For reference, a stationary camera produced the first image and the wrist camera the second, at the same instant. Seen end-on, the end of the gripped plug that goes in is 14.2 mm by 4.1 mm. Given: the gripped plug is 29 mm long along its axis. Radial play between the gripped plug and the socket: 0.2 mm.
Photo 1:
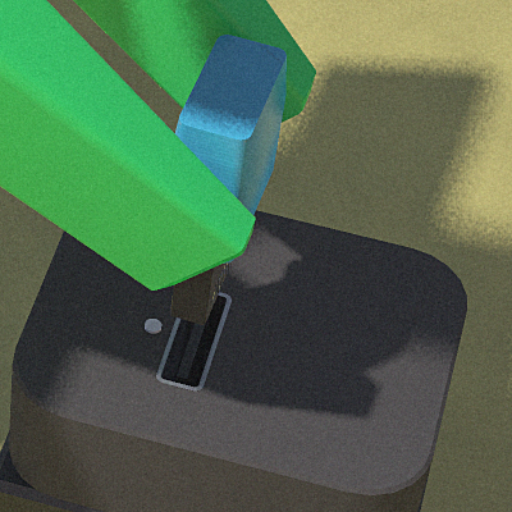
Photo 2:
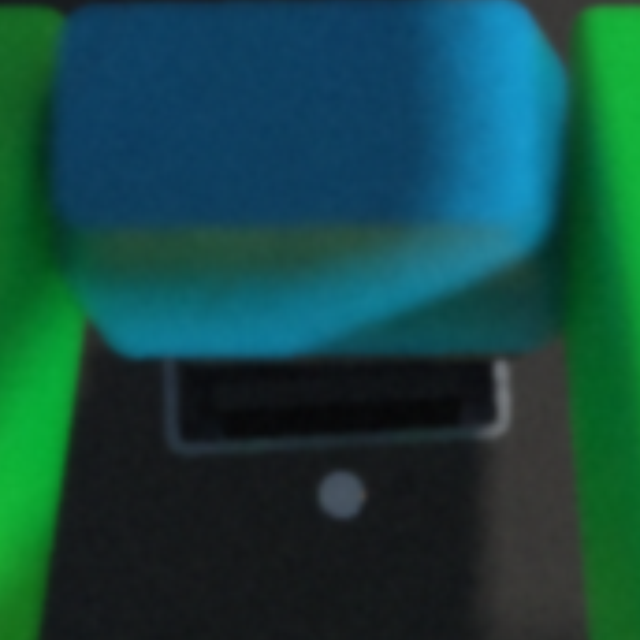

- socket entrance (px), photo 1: (194, 337)
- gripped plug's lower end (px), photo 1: (205, 279)
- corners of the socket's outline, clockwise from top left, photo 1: (191, 288), (227, 298), (197, 388), (160, 378)
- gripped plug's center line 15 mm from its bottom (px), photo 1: (219, 182)
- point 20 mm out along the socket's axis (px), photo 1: (211, 219)
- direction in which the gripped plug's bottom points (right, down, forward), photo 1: [-0.05, 0.69, 0.73]
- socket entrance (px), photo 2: (336, 386)
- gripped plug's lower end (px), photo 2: (354, 315)
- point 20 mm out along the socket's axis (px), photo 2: (317, 279)
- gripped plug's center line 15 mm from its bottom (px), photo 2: (326, 222)
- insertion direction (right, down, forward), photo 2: [0.02, 0.28, 0.96]
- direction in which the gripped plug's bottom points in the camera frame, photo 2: [0.06, 0.27, 0.96]
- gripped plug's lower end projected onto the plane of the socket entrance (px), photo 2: (361, 375)
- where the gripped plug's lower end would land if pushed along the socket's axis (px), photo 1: (196, 346)
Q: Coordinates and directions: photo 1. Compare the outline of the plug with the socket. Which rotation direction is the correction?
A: Counterclockwise
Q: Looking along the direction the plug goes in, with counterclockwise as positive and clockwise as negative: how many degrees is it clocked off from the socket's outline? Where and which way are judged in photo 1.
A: -3°
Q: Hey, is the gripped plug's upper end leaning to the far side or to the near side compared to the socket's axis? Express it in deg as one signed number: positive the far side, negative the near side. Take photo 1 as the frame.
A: 2
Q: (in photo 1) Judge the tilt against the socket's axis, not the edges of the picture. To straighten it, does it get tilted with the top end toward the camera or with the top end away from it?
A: Top toward
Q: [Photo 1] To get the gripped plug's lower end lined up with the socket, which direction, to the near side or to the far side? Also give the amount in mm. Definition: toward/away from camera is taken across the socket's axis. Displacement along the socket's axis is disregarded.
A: 1 mm to the far side
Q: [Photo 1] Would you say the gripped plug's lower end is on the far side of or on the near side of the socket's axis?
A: near side
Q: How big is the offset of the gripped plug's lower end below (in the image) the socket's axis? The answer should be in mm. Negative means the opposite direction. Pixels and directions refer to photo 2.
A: -1
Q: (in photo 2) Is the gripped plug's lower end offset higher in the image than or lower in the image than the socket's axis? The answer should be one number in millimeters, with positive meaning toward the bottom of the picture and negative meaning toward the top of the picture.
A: -1
